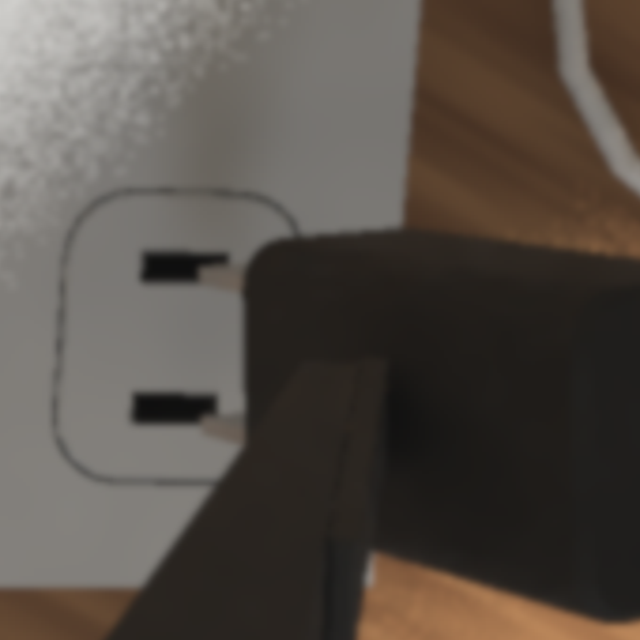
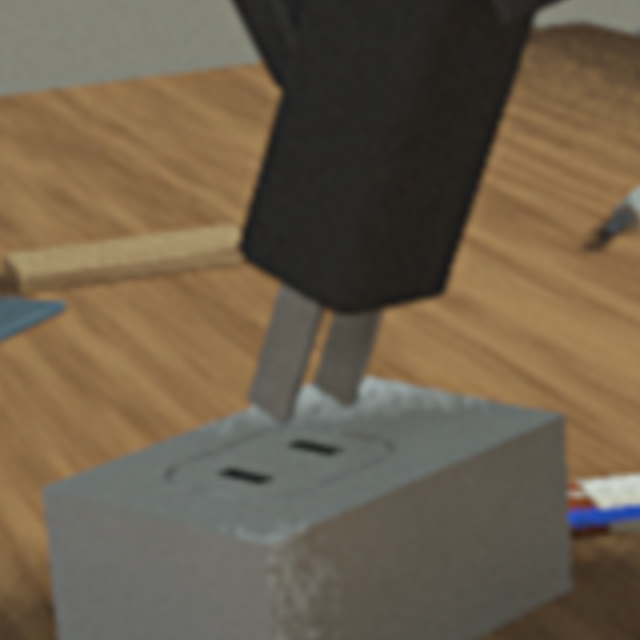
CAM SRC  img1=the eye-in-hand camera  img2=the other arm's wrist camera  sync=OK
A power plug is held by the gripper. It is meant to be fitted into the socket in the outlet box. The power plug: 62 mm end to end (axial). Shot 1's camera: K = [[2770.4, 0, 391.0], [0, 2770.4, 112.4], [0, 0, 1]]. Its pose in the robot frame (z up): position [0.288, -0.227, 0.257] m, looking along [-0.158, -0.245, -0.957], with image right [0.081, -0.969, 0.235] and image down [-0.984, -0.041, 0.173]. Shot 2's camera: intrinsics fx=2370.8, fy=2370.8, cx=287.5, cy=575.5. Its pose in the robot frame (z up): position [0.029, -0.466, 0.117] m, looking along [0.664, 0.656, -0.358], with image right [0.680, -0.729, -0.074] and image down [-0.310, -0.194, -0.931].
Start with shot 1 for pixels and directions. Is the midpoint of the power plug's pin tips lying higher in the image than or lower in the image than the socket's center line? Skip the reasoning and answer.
Higher
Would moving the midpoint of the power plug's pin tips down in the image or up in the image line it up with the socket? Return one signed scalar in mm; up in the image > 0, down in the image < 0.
-1
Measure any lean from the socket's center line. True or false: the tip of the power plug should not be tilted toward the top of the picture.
False
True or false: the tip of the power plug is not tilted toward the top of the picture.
True
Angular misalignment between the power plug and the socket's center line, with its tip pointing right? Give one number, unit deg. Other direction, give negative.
-20
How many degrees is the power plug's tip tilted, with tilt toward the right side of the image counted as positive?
-20°
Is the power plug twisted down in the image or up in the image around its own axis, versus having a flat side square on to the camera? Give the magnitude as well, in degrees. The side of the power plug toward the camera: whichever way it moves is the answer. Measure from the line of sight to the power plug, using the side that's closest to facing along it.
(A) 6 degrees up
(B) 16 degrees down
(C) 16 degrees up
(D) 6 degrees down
B
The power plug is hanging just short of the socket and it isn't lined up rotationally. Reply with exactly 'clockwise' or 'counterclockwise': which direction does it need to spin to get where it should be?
clockwise
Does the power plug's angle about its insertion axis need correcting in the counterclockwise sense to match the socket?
No.
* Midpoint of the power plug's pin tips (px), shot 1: (230, 347)
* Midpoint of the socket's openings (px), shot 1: (179, 338)
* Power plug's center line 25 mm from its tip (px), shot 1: (392, 382)
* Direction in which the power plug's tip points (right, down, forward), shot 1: [-0.55, -0.04, 0.83]
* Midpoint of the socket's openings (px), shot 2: (280, 461)
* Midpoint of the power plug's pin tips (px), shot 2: (300, 405)
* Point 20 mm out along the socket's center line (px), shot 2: (268, 305)
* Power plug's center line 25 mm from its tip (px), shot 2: (357, 219)
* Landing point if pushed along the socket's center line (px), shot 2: (305, 463)
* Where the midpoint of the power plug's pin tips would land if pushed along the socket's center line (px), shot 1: (215, 325)
